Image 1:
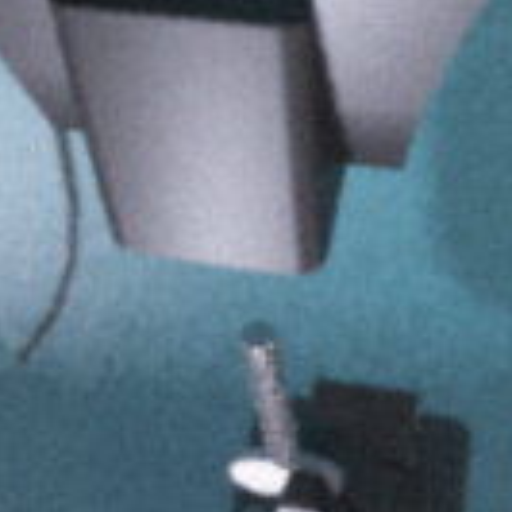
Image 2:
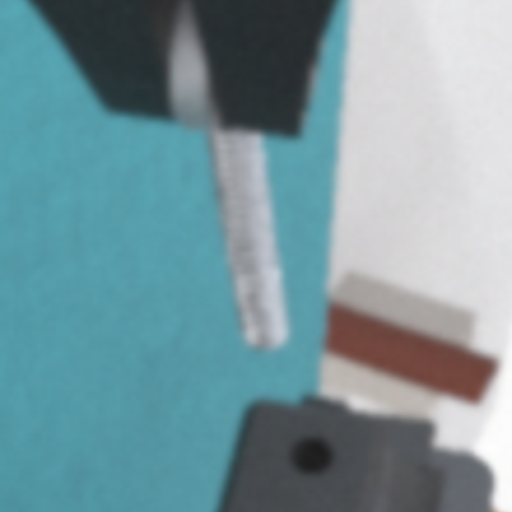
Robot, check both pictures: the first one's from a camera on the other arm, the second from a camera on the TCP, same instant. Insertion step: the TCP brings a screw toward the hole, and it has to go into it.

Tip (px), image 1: (258,335)
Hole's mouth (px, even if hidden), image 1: (207,201)
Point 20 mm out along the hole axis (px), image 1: (231,328)
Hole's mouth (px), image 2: (311,455)
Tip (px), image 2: (264,333)
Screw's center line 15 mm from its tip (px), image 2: (247,229)
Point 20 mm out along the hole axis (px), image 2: (303,354)
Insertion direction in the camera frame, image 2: [0.00, 0.77, 0.64]
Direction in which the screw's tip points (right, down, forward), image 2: [0.02, 0.76, 0.65]
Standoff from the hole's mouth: 25.4 mm
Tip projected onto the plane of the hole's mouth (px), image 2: (280,465)
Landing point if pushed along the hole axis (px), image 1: (234,177)

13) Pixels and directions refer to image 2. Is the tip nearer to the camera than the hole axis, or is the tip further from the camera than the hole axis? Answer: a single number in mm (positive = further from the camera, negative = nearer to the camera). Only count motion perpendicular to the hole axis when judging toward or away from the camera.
-0.8

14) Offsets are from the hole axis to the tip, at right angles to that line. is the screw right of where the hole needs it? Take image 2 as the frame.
no

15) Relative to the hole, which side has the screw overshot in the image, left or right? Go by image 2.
Left

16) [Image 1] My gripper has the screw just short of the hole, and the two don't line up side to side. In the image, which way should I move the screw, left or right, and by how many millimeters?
Left, 2.6 mm

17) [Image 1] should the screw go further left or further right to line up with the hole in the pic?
further left
